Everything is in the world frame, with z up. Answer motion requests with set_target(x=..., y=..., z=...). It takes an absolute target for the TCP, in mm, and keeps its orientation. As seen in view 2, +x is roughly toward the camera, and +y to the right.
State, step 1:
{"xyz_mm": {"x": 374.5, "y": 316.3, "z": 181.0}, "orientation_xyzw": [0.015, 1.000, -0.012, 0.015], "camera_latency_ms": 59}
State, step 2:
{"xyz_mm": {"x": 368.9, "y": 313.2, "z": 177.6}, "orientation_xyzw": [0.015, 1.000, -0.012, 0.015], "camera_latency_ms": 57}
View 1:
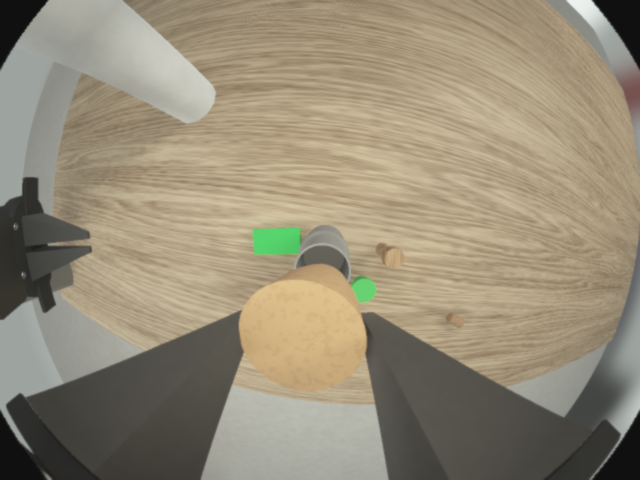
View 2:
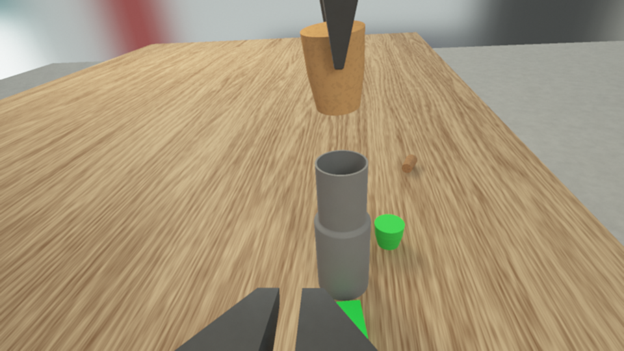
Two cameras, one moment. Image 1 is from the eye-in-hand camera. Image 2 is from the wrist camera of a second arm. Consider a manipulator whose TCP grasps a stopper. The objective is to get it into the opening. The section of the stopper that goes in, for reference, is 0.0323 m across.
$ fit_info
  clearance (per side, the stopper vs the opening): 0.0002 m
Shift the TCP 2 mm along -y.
set_target(x=368.9, y=311.2, z=177.6)
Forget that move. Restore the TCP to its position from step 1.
set_target(x=374.5, y=316.3, z=181.0)
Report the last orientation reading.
[0.015, 1.000, -0.012, 0.015]
